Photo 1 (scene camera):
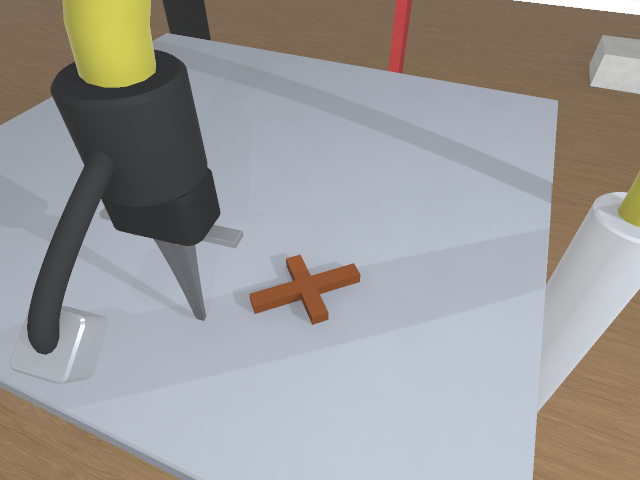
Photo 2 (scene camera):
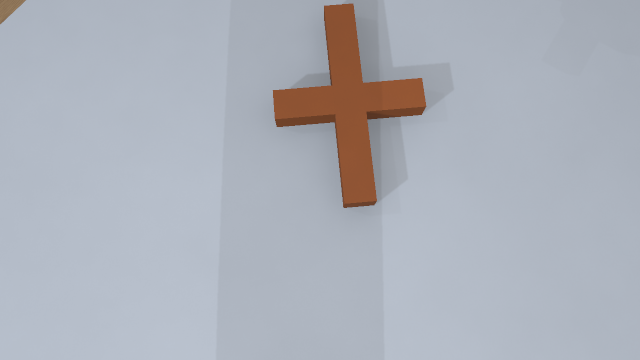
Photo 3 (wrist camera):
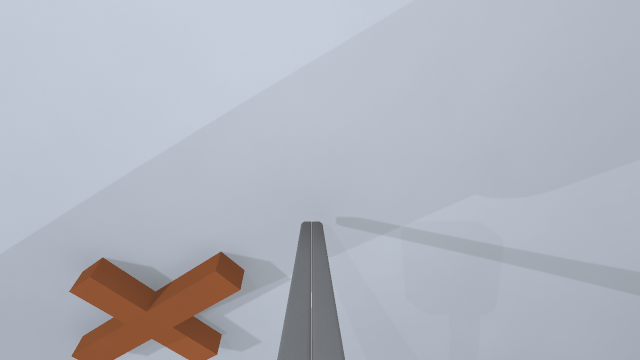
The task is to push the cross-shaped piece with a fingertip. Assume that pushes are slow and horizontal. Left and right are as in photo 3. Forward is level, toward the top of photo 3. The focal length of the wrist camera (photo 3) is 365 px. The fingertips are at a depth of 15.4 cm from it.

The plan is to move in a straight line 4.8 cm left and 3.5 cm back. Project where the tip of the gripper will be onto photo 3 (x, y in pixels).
(212, 281)

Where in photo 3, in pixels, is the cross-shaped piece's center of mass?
(153, 315)

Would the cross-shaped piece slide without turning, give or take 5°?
Yes
